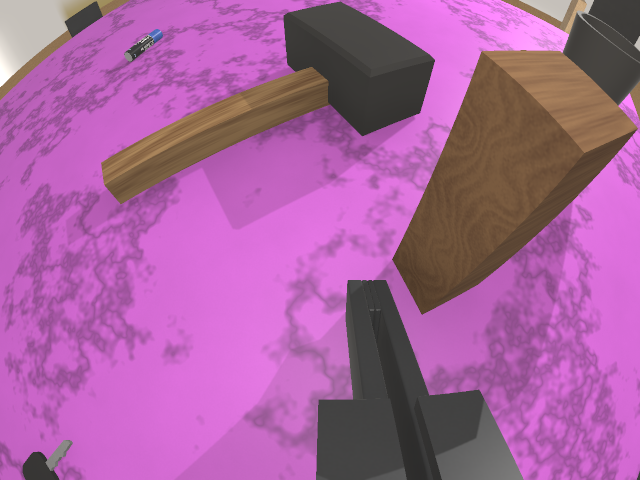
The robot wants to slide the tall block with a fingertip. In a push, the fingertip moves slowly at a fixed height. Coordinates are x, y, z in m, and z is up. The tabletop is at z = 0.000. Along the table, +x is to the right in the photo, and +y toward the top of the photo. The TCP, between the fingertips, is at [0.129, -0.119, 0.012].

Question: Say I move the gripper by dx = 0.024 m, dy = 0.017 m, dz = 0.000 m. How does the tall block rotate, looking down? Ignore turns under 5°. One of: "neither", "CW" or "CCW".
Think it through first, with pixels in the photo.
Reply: The push goes from [365, 300] to [413, 265].
In the photo, it goes mostly right.
The center of mass is at [485, 213]. Projected to the push's height, it's at [444, 263].
The push's line passes above the center of mass.
Pushing right, above the center of mass, turns it clockwise.
Answer: CW

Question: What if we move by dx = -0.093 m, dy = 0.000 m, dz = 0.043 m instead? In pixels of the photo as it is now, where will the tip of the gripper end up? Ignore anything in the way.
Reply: [122, 261]

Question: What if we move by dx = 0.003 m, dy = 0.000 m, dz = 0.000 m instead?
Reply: [371, 300]

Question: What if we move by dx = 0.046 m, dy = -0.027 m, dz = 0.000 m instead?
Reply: [468, 353]

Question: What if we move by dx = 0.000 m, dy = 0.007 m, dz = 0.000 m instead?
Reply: [364, 286]

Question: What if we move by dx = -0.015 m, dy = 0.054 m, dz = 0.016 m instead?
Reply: [331, 181]

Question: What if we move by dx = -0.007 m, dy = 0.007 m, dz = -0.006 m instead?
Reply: [347, 289]
